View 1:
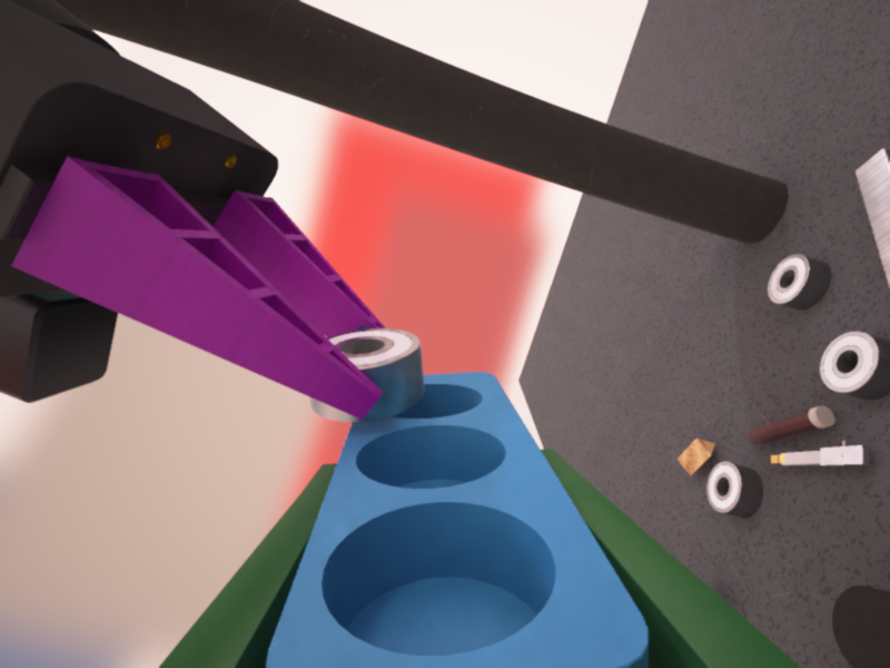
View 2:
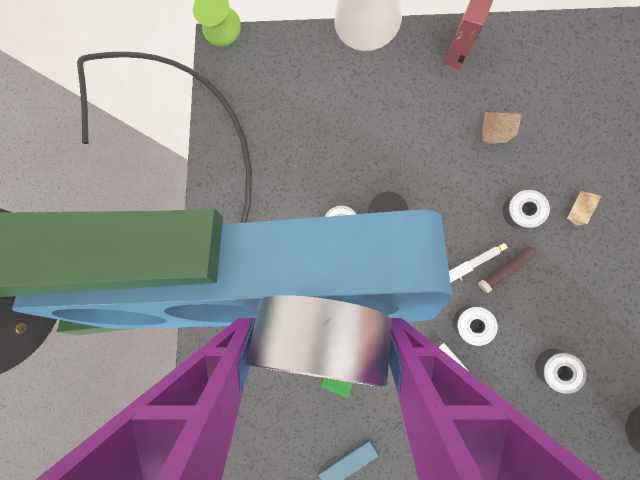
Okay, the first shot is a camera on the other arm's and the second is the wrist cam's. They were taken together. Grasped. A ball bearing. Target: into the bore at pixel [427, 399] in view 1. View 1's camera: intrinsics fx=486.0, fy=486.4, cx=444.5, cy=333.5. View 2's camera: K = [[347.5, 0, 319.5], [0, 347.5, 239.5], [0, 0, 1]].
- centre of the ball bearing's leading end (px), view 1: (368, 394)
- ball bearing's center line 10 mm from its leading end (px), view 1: (365, 366)
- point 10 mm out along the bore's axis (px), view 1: (425, 370)
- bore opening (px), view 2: (342, 310)
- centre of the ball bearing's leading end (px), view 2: (324, 312)
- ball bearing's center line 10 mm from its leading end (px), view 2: (319, 349)
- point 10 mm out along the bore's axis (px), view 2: (342, 341)
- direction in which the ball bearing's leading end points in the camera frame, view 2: [0.15, -0.92, 0.37]
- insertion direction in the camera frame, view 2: [0.00, -0.93, 0.37]
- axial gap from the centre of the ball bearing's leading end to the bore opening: 3.9 mm
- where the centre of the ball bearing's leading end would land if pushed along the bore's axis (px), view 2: (324, 299)
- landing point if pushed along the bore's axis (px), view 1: (369, 405)
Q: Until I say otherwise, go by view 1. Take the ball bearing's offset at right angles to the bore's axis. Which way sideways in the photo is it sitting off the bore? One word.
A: left
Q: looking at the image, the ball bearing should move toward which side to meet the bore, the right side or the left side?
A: the right side
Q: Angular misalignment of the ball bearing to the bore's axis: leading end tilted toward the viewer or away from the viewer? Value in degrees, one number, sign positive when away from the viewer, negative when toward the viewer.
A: +8.2
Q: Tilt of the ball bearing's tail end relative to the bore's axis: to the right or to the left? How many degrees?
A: left, 1.8°
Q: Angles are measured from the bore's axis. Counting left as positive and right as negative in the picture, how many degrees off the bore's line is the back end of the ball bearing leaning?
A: 1.8°
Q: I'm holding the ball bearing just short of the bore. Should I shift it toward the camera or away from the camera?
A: I should shift it away from the camera.
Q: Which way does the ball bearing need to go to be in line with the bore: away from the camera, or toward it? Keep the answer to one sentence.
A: It needs to go away from the camera.
